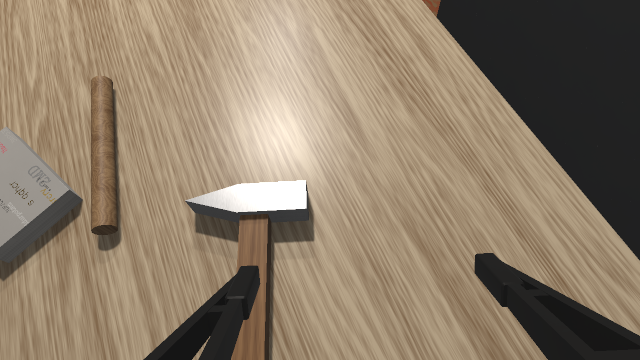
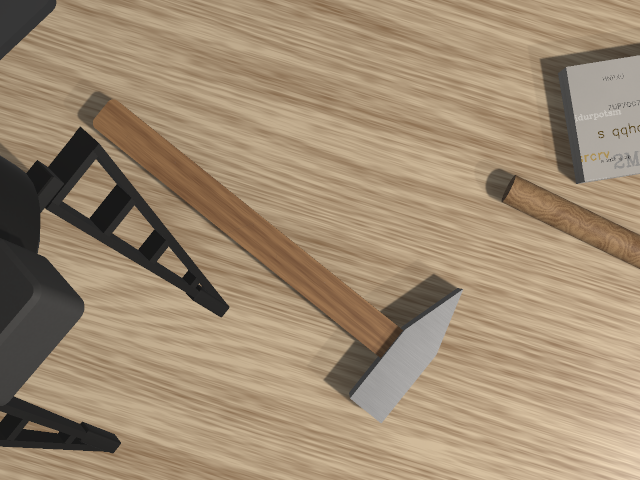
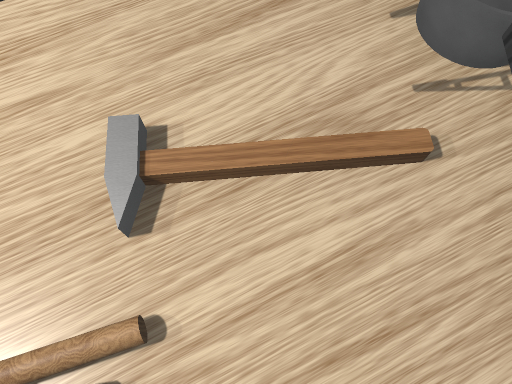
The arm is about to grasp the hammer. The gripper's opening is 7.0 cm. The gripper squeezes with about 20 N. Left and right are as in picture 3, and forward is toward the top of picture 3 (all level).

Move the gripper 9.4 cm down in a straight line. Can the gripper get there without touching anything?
Yes.
